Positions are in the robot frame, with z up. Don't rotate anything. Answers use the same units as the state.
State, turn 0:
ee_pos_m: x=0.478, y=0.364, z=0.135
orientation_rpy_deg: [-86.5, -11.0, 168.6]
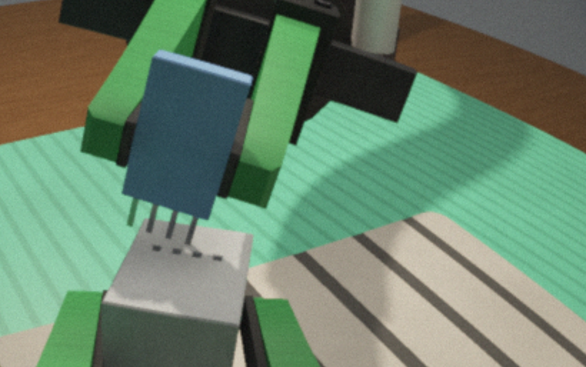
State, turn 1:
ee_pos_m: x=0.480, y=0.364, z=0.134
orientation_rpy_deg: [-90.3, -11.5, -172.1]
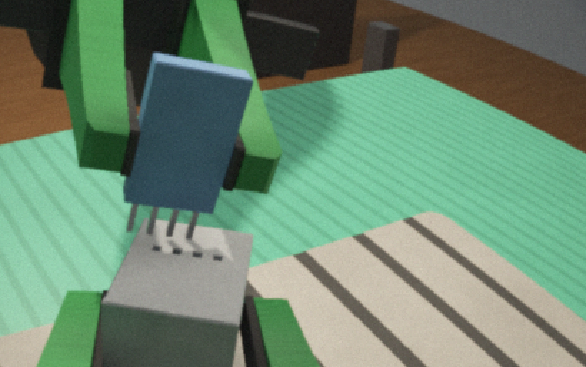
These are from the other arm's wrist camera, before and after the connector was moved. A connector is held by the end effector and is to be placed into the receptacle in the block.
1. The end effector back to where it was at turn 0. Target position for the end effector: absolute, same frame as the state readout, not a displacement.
x=0.478, y=0.364, z=0.135
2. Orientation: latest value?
[-90.3, -11.5, -172.1]
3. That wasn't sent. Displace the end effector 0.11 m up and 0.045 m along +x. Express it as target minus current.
x=0.045, y=0.000, z=0.110
